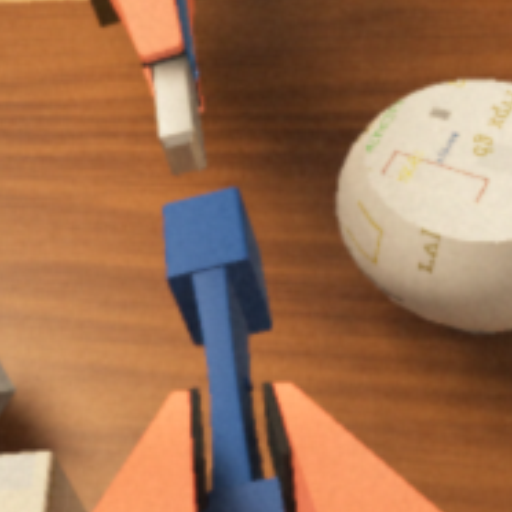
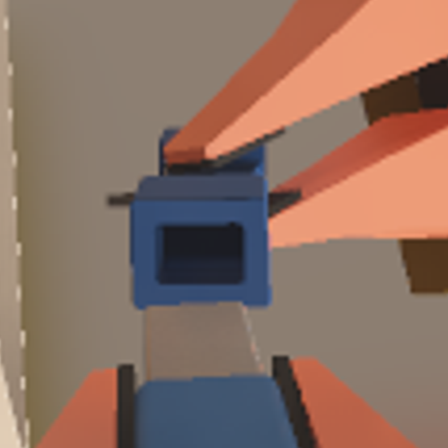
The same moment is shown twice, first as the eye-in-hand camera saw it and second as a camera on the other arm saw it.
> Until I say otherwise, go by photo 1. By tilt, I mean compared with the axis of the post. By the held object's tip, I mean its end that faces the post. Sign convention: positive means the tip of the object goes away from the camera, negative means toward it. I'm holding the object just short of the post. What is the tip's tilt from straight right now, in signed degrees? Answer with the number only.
5
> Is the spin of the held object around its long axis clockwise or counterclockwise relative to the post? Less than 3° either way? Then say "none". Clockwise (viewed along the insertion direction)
none
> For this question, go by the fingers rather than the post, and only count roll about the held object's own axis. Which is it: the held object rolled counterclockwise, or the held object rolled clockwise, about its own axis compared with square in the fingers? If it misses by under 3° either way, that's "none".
Counterclockwise
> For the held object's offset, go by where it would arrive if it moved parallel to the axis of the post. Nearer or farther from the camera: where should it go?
farther
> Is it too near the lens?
Yes
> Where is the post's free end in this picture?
(184, 158)
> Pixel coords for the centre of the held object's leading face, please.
(212, 230)
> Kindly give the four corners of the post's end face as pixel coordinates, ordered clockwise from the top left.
(164, 145), (191, 138), (202, 171), (176, 177)
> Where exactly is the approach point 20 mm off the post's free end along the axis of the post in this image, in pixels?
(191, 221)
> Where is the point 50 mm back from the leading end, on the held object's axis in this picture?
(236, 435)
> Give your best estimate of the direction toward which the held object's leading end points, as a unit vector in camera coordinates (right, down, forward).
[-0.04, -0.56, 0.83]
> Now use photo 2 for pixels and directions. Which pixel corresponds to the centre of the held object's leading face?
(199, 253)
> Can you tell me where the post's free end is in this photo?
(194, 333)
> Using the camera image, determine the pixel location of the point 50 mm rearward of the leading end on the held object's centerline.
(210, 193)
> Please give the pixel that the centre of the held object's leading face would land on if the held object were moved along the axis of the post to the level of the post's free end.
(208, 297)
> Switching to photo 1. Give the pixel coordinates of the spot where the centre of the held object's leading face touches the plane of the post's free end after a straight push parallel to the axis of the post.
(200, 147)
